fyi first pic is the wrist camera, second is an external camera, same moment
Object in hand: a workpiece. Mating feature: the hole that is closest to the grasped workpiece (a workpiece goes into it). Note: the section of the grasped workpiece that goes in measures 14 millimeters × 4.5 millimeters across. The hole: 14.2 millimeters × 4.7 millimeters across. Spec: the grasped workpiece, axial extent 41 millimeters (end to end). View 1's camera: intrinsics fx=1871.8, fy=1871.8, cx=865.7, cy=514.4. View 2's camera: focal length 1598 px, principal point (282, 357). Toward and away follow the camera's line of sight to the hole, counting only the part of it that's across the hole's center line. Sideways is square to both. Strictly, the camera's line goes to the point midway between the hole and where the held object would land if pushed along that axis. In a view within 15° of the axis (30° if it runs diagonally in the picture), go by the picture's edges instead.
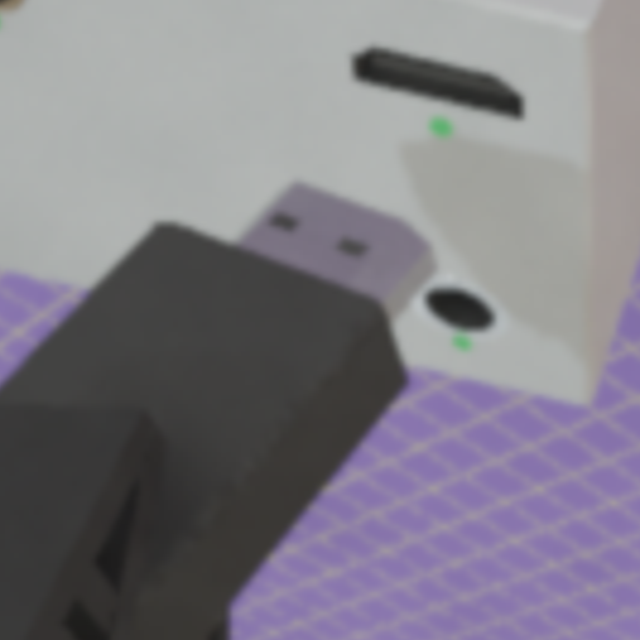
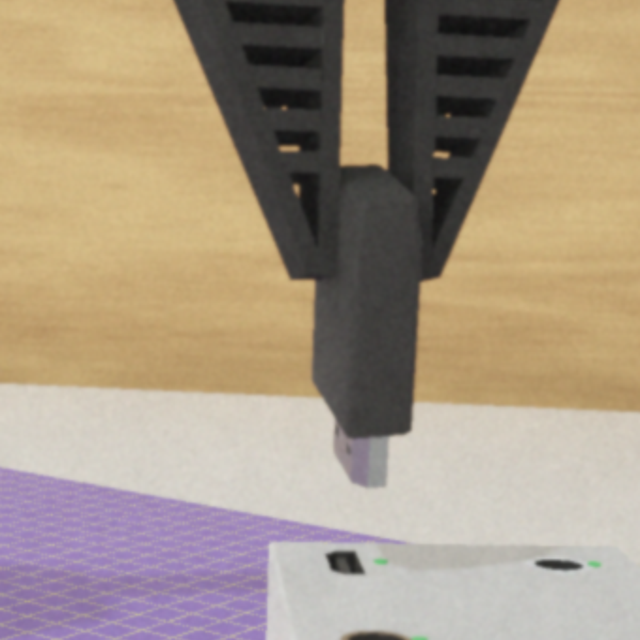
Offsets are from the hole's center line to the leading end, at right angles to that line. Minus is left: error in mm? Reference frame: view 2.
1.3 mm

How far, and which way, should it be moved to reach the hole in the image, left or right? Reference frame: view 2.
1.3 mm left

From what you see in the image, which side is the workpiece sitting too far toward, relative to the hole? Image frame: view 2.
The right

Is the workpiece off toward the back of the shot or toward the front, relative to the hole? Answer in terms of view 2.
Toward the front

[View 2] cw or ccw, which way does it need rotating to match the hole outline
cw

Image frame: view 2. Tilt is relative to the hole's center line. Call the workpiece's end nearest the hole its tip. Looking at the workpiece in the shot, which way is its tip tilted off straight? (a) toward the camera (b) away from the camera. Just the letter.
b
